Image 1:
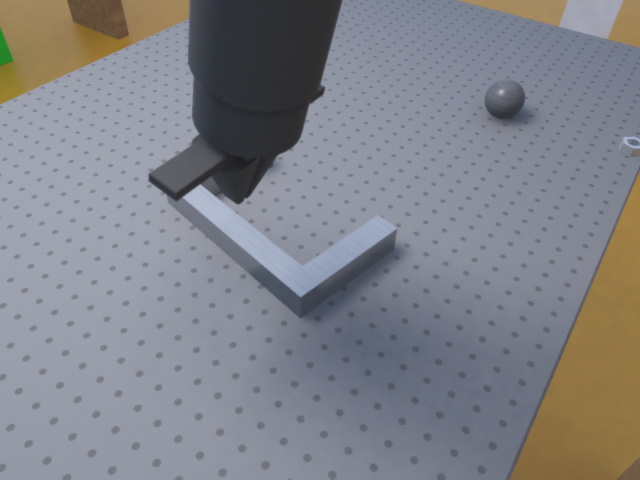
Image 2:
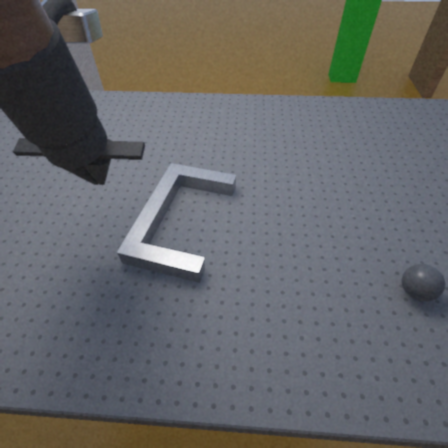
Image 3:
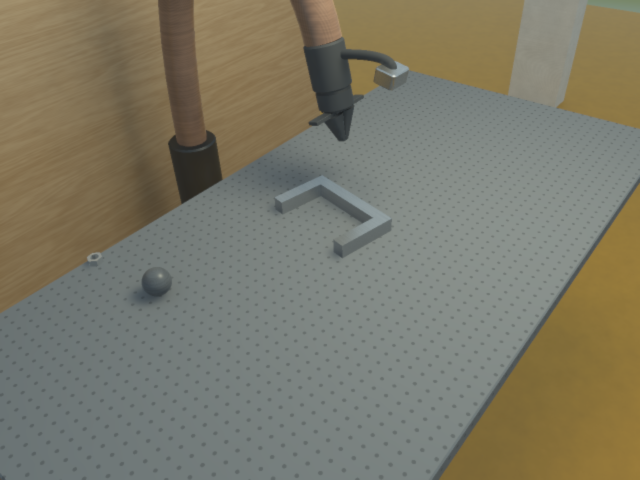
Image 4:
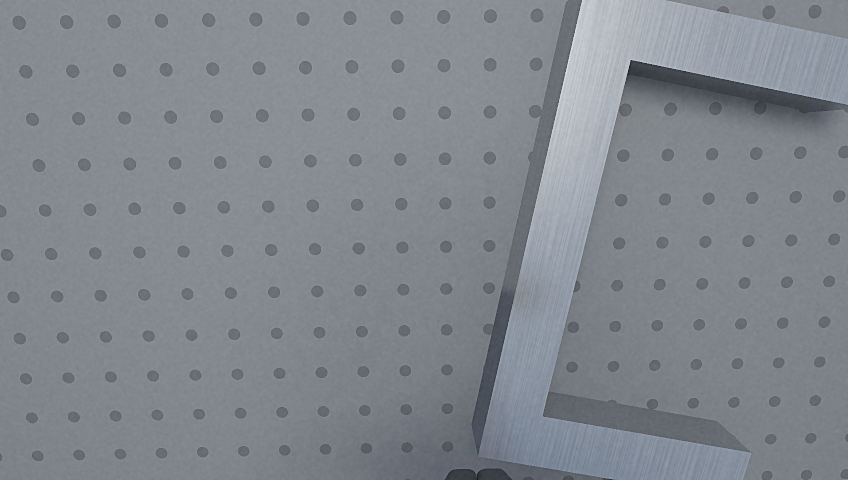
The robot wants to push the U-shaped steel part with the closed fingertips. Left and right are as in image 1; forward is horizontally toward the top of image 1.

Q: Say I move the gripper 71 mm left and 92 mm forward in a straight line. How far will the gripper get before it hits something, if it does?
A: All the way
